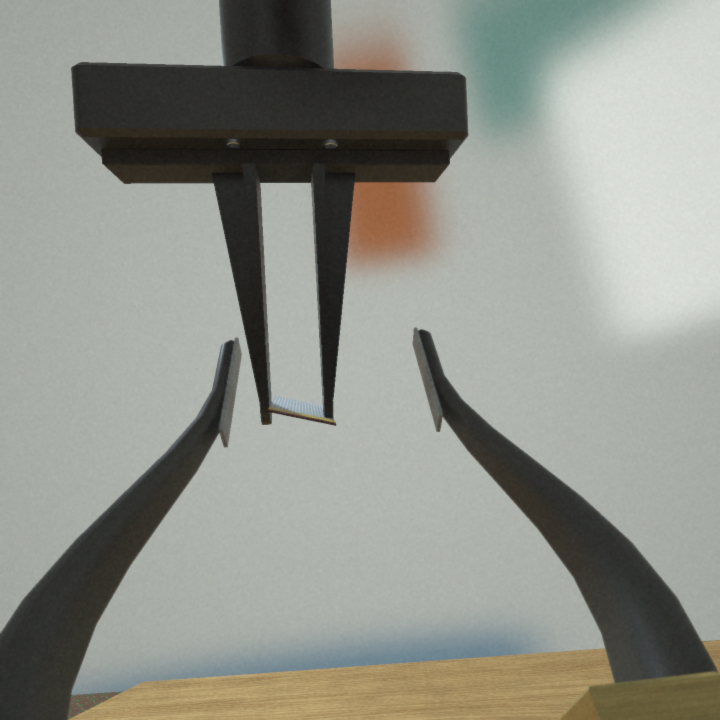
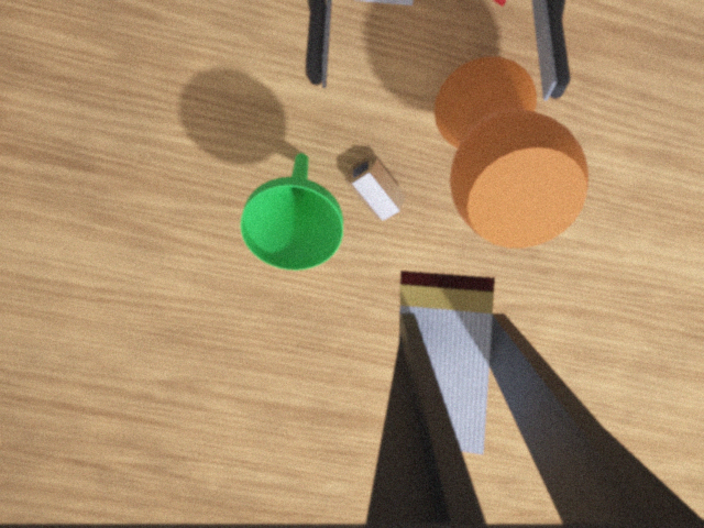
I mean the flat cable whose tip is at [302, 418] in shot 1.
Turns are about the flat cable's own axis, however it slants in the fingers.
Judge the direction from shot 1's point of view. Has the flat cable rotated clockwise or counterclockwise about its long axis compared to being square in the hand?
clockwise
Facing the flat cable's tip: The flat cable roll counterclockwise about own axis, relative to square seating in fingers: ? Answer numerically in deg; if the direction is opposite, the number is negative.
-16
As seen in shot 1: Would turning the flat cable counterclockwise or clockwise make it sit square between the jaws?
counterclockwise
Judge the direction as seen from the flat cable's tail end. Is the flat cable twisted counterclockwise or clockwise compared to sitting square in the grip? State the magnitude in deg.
16° counterclockwise
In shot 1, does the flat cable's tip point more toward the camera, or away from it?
toward
